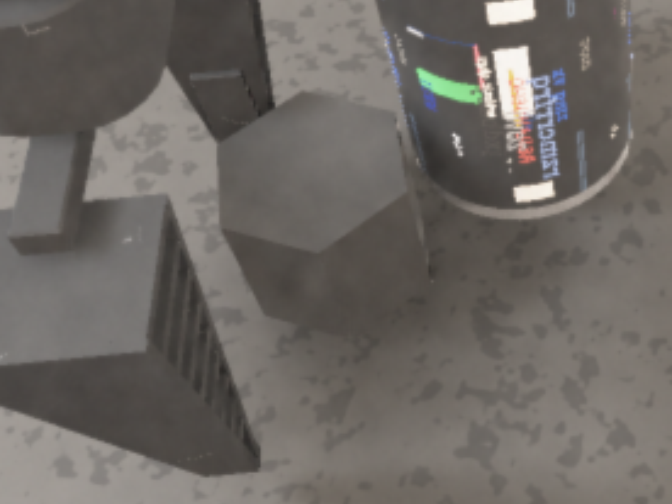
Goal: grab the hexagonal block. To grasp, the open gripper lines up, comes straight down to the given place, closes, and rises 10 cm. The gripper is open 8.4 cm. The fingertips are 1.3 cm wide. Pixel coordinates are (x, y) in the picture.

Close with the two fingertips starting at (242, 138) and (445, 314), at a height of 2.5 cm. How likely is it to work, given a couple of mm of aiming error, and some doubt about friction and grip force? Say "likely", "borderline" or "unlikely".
likely
